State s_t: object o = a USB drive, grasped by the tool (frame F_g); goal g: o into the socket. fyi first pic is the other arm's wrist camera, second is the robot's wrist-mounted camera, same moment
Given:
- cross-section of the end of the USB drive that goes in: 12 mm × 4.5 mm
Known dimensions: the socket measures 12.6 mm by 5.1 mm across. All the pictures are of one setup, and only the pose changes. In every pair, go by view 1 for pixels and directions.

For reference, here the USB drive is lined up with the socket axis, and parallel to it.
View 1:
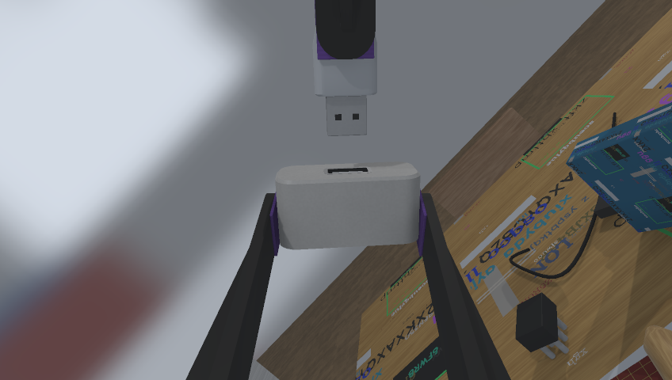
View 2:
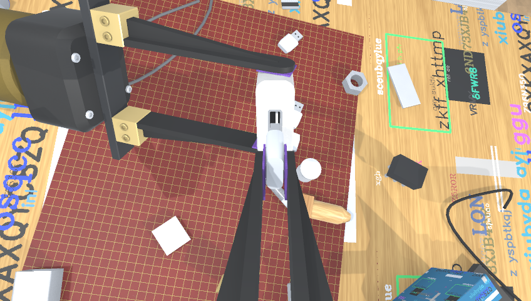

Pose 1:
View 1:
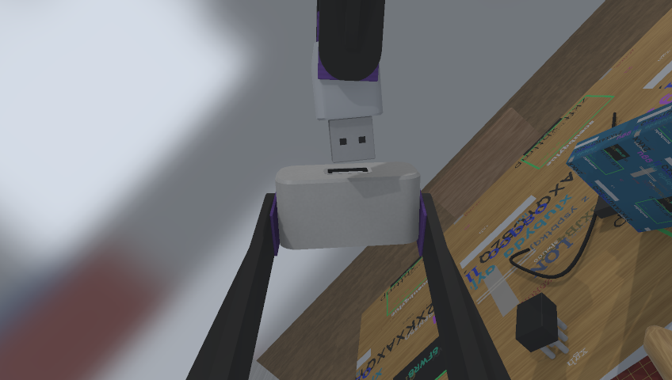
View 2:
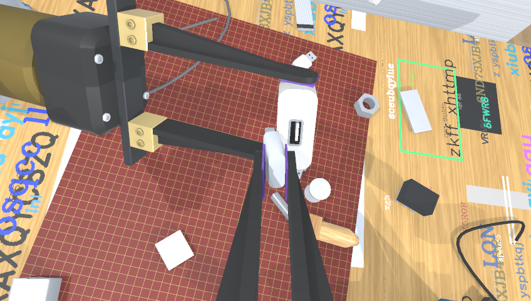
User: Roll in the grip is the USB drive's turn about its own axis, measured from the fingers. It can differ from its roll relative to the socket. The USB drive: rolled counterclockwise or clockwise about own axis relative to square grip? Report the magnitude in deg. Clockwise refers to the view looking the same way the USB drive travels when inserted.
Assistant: 0 degrees
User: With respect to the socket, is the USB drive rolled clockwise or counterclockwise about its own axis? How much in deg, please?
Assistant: 2 degrees counterclockwise
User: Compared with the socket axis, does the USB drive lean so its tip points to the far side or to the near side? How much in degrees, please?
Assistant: 8 degrees to the near side
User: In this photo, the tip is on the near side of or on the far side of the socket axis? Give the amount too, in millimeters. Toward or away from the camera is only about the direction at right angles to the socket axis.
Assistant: 13 mm to the near side
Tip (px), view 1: (353, 160)
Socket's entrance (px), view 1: (347, 170)
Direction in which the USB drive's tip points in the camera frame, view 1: [0.09, 0.98, 0.18]
